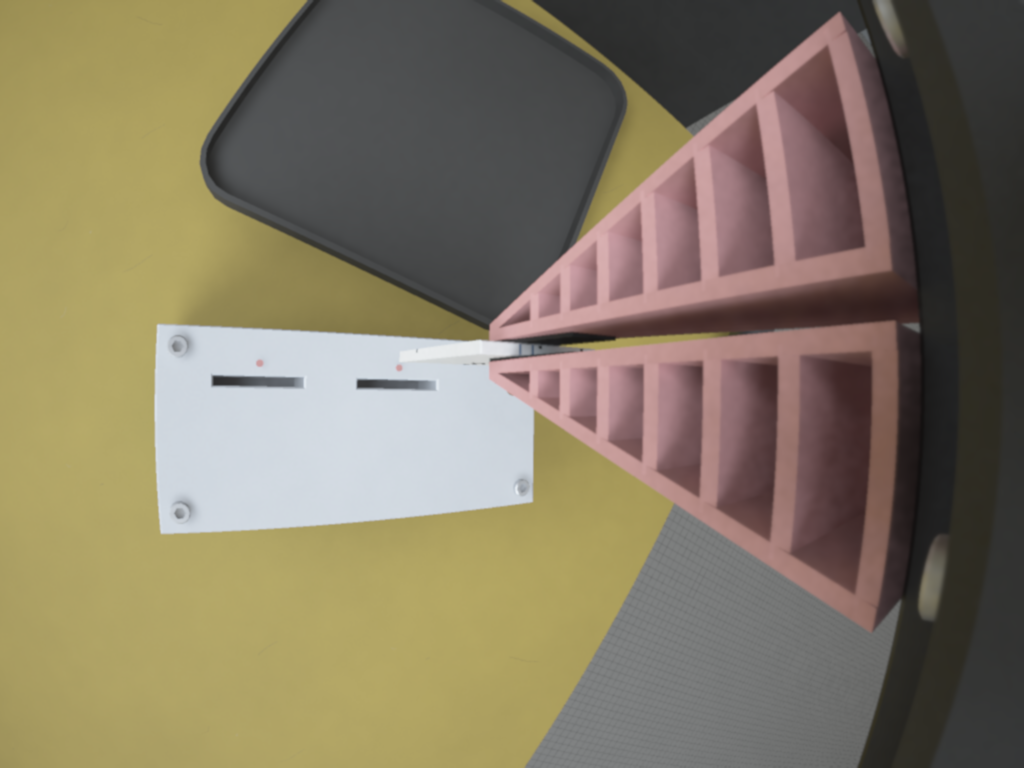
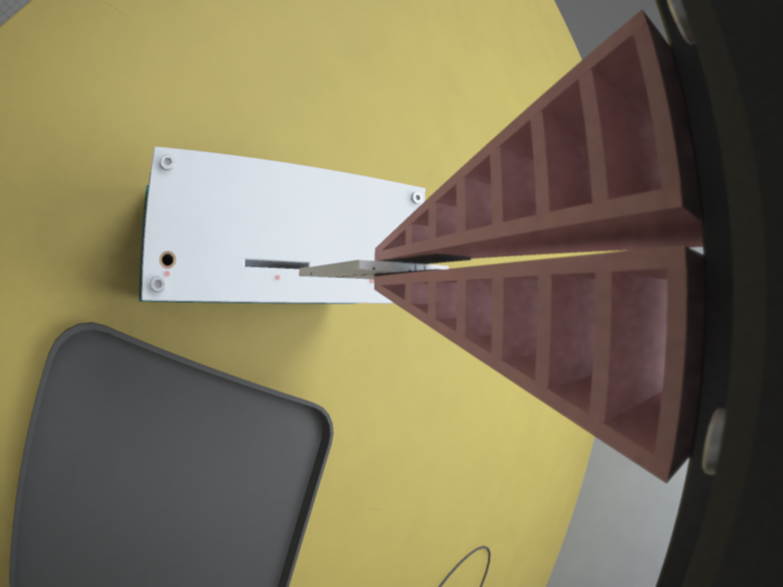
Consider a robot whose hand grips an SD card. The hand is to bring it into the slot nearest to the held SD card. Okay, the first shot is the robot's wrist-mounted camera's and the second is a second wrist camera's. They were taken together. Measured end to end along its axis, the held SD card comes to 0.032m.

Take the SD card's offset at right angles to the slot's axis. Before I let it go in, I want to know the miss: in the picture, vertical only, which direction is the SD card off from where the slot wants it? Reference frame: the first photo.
Up

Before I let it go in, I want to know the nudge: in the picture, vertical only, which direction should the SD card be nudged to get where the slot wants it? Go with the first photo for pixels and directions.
Down

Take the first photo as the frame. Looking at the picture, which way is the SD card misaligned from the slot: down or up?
Up

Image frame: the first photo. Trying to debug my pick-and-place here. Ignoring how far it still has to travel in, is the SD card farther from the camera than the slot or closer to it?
Closer

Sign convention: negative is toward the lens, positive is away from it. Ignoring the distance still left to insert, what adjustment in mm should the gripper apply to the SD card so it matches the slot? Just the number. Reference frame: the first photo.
4.4

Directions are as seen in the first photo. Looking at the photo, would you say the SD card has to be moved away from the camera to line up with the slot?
Yes
